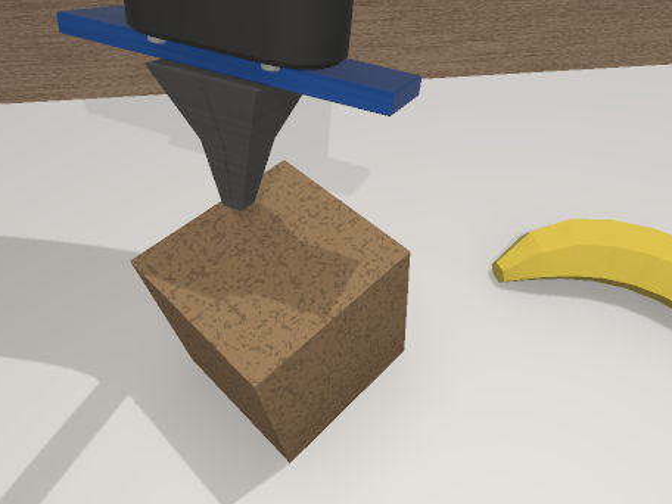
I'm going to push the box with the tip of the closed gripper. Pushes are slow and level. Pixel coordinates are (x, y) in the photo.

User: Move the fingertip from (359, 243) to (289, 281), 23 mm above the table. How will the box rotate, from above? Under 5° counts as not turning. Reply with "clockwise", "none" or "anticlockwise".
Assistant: anticlockwise
